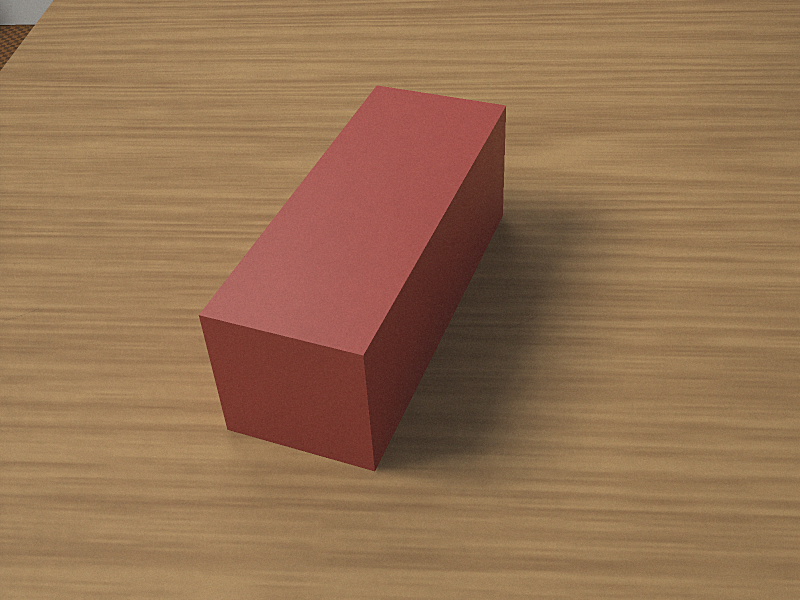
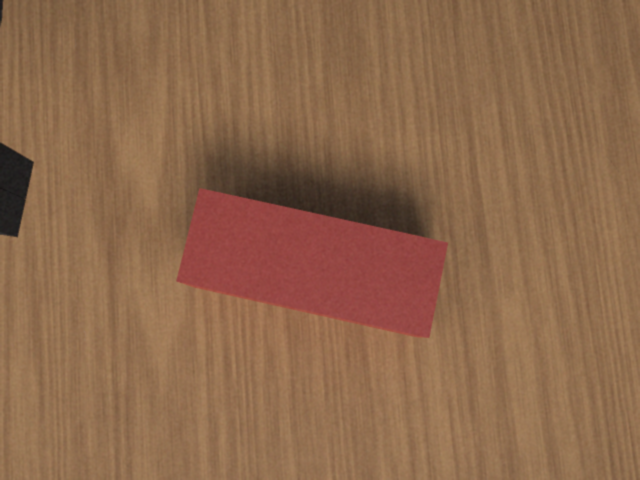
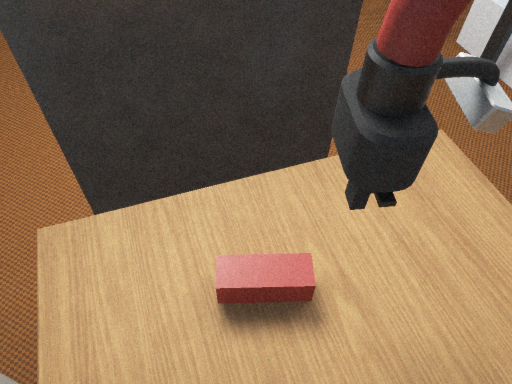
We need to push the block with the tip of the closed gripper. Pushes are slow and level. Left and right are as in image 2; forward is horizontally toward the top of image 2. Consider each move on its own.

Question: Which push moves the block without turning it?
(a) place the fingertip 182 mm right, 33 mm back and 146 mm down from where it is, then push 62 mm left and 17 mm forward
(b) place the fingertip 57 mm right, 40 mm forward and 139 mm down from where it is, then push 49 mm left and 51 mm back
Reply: (a)

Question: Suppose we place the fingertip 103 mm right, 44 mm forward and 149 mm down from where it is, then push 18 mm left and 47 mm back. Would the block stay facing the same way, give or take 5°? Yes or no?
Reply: Yes

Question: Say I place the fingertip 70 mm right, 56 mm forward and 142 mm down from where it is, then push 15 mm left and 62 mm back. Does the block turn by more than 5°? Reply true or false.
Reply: true

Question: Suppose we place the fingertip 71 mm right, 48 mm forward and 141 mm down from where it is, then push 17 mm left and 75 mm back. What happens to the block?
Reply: It slides, and turns counterclockwise by about 50° (seen from above).

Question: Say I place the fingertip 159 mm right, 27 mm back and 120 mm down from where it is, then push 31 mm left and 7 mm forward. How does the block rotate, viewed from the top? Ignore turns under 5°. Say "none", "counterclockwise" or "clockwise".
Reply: none

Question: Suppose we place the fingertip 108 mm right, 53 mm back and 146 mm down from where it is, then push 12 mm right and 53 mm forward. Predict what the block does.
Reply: It slides, and turns counterclockwise by about 45° (seen from above).
